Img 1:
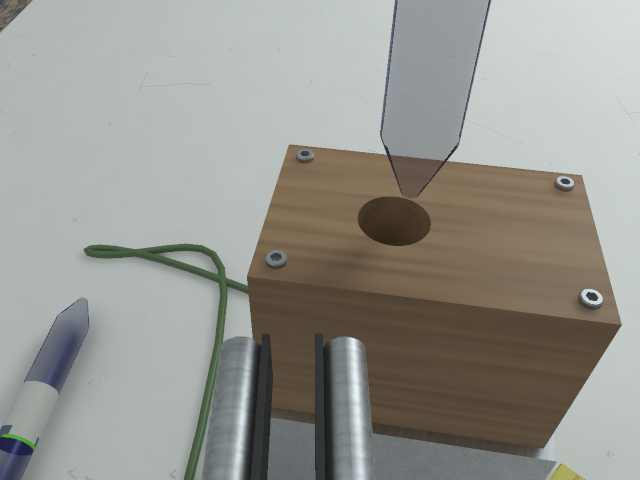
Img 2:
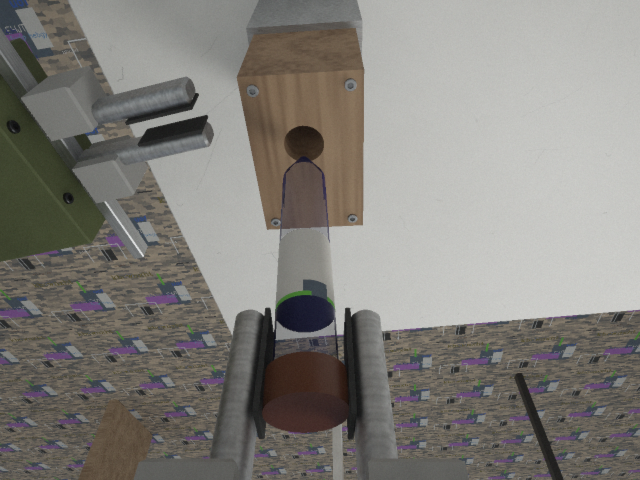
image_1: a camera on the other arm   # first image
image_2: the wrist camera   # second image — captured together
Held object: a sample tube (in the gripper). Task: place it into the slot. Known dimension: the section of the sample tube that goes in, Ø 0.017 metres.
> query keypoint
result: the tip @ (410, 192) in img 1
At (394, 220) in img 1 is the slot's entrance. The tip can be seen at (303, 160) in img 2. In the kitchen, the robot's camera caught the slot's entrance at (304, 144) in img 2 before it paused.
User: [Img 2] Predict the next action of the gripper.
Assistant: Tilt the sample tube's rear end 2° to the left, pivoting on its tip. Shift the sample tube 2.7 mm nearer to the camera. Then slide it straight in.
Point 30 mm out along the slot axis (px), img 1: (410, 113)
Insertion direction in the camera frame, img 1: [-0.01, 0.71, 0.71]
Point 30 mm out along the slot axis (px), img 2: (301, 182)
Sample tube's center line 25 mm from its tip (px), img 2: (304, 194)
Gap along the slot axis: 9.1 mm
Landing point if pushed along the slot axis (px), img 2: (304, 149)
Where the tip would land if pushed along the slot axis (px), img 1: (405, 221)
